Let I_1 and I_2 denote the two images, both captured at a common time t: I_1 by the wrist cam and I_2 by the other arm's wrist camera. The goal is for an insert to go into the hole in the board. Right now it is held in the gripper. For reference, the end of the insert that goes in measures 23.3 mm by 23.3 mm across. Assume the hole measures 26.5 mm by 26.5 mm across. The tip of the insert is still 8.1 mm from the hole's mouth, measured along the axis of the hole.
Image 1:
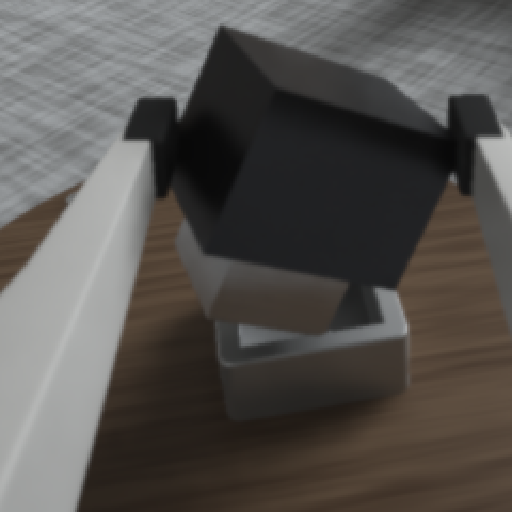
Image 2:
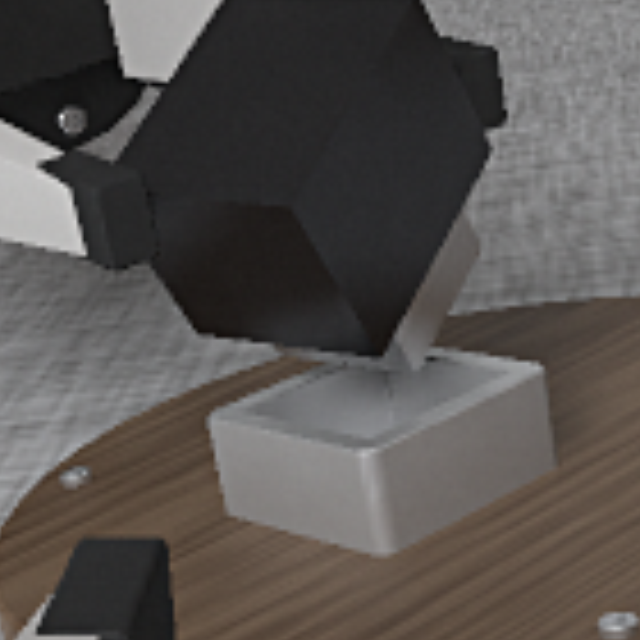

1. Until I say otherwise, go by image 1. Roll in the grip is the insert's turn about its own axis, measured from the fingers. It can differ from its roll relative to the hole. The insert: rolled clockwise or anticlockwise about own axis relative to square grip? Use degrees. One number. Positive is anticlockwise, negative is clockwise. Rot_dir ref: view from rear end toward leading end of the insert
24
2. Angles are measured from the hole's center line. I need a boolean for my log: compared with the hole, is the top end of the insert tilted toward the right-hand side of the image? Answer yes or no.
yes
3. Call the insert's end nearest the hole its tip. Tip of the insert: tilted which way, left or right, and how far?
29° to the left
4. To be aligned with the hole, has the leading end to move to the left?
no
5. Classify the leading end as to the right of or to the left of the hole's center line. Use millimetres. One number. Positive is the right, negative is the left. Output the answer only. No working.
-10.8
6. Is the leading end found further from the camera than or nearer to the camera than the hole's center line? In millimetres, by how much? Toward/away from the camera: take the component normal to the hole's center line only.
nearer, 8.7 mm
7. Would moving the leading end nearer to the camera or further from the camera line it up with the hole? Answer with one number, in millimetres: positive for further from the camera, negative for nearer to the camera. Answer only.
8.7
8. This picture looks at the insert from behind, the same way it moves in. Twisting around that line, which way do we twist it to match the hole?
Clockwise.
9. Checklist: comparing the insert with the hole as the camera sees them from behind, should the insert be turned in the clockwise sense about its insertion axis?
Yes
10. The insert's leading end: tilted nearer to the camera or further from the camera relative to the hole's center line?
nearer
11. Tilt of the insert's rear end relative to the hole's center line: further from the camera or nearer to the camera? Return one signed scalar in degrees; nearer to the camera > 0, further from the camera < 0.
-13
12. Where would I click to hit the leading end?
(245, 291)
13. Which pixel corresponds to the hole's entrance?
(302, 283)
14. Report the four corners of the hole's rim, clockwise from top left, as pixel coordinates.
(230, 250), (355, 231), (383, 322), (240, 345)
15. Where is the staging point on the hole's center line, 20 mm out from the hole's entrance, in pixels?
(294, 202)
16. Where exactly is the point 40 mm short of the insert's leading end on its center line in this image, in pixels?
(333, 96)
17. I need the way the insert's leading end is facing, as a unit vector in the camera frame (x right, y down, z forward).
[-0.40, 0.90, 0.17]
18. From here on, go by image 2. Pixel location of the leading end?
(383, 304)
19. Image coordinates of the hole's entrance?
(375, 390)
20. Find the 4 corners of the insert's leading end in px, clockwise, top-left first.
(352, 240), (479, 253), (416, 373), (286, 356)
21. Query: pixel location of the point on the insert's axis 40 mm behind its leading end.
(267, 104)
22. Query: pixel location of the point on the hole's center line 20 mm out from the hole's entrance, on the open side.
(350, 251)
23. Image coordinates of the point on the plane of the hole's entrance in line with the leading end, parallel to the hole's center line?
(392, 357)
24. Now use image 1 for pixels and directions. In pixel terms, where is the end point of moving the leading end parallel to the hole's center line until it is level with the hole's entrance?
(249, 323)
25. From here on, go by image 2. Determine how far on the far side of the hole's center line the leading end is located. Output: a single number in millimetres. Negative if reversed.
13.6
